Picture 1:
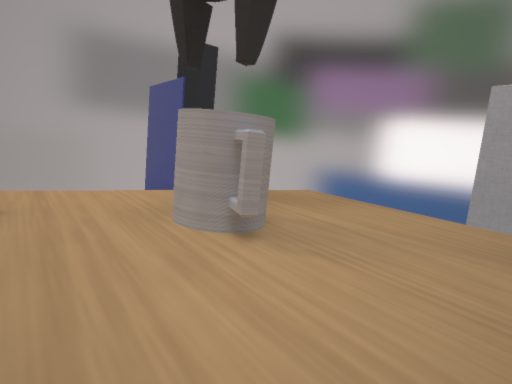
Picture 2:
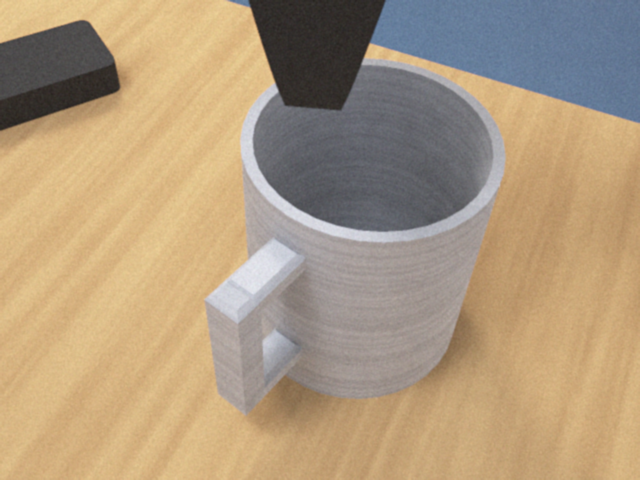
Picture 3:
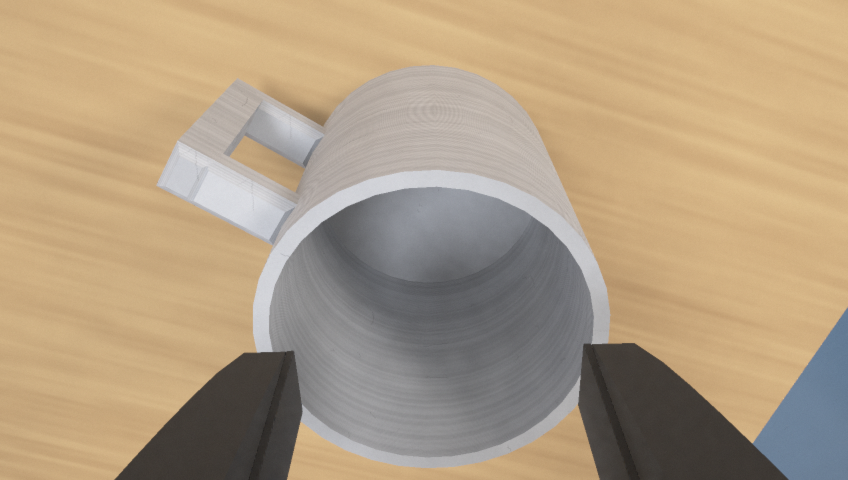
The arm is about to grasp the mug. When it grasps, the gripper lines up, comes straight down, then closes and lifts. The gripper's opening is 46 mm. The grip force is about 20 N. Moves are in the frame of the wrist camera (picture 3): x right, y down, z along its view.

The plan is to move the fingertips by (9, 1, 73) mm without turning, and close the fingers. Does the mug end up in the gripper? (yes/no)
no
